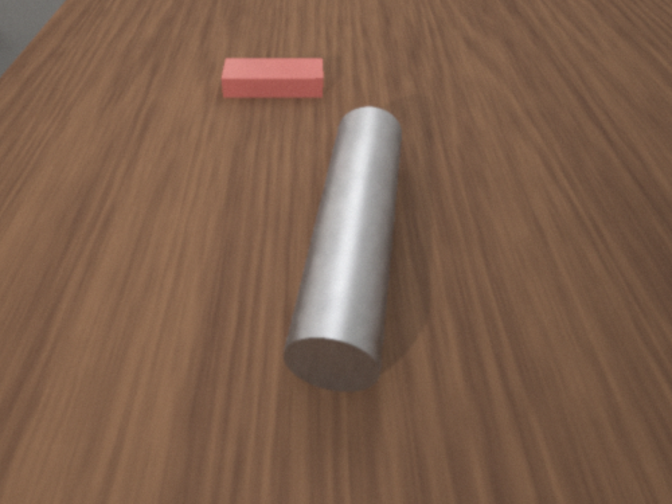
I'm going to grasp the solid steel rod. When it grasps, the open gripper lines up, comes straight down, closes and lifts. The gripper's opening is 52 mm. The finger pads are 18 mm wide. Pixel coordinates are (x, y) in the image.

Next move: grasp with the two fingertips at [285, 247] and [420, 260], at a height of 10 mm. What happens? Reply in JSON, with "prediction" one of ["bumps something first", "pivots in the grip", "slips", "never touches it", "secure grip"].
{"prediction": "secure grip"}
